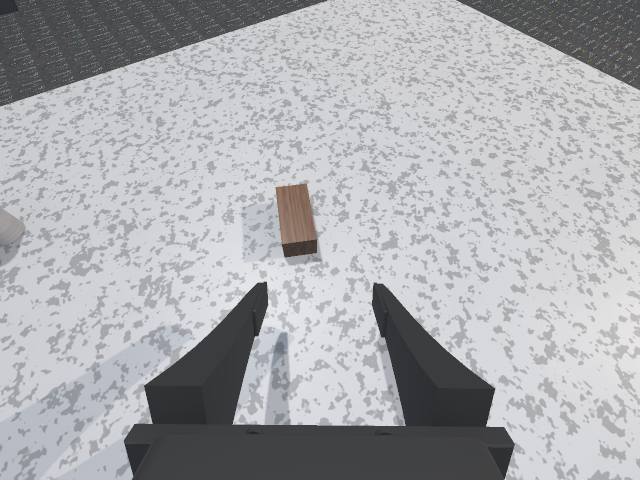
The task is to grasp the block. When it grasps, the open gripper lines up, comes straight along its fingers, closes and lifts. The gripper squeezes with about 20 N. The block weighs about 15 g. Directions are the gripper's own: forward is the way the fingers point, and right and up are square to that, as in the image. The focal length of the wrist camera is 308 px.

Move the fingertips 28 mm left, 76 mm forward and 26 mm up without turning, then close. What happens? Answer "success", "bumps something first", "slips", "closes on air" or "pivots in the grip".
success
